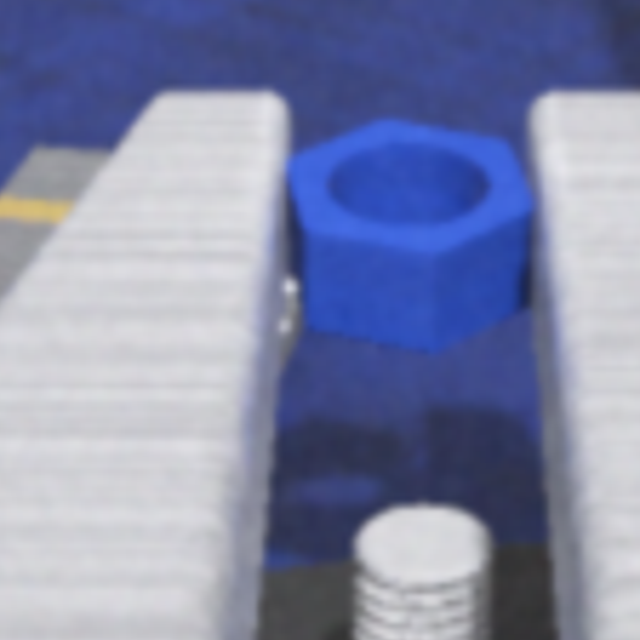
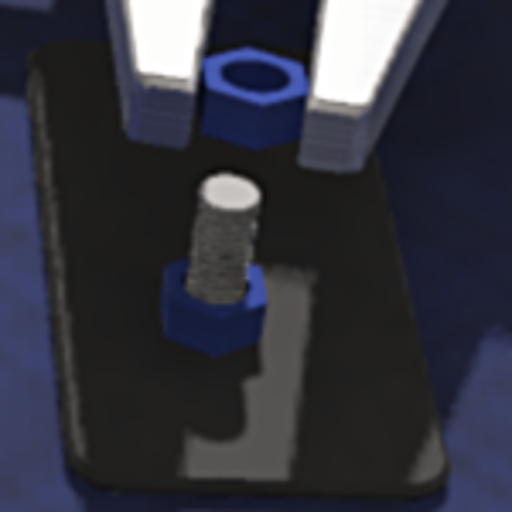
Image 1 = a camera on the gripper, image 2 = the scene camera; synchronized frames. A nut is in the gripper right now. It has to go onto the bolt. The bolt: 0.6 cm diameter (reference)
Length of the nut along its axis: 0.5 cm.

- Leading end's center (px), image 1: (407, 287)
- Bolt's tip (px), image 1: (424, 540)
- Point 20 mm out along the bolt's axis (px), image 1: (427, 113)
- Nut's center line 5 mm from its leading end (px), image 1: (408, 186)
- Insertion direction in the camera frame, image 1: [-0.01, 0.90, 0.43]
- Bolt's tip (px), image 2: (230, 192)
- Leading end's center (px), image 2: (248, 123)
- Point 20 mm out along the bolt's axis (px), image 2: (256, 18)
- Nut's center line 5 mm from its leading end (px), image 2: (255, 76)
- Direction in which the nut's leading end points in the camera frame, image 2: [-0.09, 0.85, 0.52]
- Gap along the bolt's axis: 10 mm
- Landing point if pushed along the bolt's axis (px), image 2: (234, 213)
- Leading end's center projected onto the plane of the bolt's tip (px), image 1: (406, 498)
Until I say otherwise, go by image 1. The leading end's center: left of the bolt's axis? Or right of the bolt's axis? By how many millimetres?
Left, 1 mm
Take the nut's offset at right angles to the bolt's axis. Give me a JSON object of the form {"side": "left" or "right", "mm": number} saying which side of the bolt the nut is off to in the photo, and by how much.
{"side": "left", "mm": 1}
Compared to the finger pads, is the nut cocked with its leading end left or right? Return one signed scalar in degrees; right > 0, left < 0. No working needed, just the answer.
0
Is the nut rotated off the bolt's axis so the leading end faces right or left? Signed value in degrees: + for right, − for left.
0
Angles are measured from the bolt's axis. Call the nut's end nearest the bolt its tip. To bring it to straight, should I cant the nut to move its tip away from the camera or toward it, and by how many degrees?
Tip toward the camera, 6°
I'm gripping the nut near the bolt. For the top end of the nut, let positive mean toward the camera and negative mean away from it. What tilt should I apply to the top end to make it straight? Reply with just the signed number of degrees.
-6
